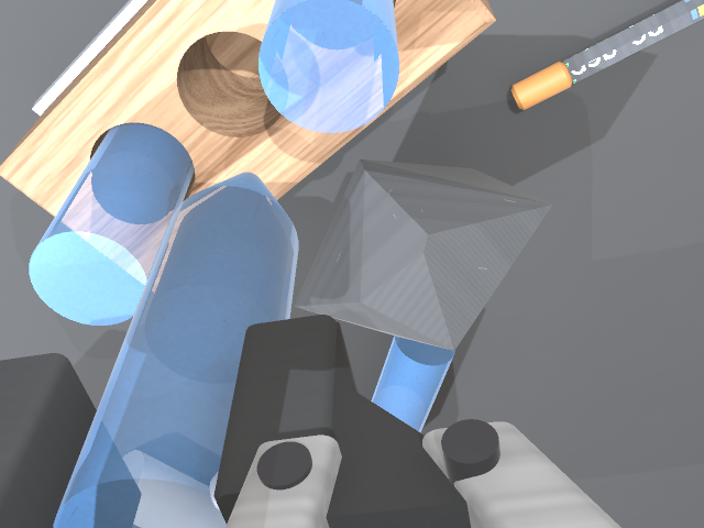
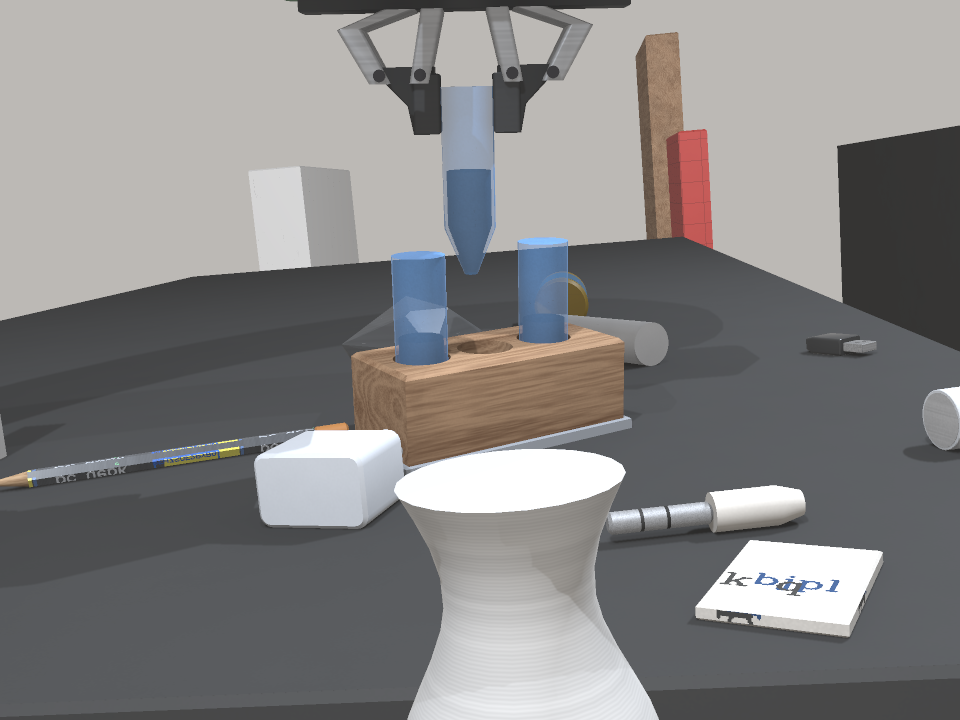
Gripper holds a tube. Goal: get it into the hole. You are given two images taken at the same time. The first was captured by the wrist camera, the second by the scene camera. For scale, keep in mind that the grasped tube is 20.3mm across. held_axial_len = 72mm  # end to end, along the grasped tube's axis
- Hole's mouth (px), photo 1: (232, 86)
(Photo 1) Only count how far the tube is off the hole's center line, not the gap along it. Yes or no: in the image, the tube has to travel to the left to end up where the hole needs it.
Yes
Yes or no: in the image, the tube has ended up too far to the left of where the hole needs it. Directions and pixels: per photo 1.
No
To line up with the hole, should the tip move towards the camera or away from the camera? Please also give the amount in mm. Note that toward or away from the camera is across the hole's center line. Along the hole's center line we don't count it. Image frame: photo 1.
Towards, 4.0 mm
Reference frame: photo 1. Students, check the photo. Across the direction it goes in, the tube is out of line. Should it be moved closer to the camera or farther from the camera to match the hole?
Closer
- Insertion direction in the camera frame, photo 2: [0.02, 0.97, 0.25]
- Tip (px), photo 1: (248, 184)
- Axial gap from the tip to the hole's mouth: 28.4 mm
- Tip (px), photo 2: (471, 273)
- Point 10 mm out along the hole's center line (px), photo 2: (484, 322)
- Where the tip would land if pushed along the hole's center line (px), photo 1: (265, 116)
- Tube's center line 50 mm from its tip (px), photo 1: (197, 387)
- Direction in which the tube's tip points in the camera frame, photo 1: [0.01, -0.58, 0.82]
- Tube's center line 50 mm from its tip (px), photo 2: (468, 145)
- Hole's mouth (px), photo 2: (484, 347)
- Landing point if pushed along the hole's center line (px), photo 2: (472, 342)
